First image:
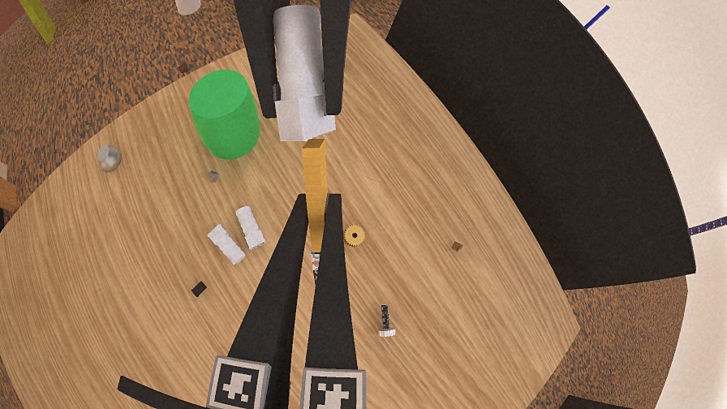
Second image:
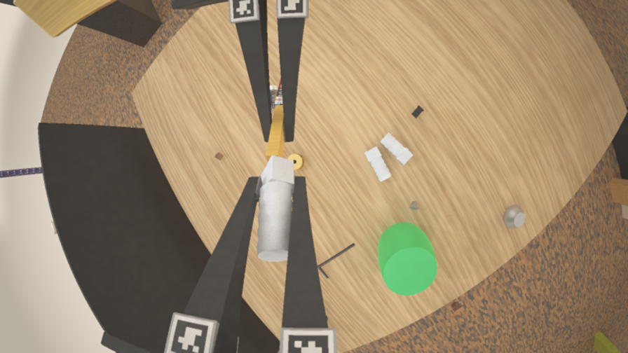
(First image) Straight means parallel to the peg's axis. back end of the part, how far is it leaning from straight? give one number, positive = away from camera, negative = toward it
+2°

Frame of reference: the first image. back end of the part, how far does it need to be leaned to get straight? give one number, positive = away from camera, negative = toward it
-2°

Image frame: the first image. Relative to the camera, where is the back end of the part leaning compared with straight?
Away from the camera

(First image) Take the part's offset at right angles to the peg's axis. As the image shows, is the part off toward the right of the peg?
No

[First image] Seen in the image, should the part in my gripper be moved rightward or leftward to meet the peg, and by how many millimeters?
Rightward, 2.0 mm

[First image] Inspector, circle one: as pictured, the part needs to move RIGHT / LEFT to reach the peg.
Right

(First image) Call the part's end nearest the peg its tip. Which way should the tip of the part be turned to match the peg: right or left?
Left

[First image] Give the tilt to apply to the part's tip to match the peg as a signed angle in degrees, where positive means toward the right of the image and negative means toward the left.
-4°

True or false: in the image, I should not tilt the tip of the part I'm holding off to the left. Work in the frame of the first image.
False
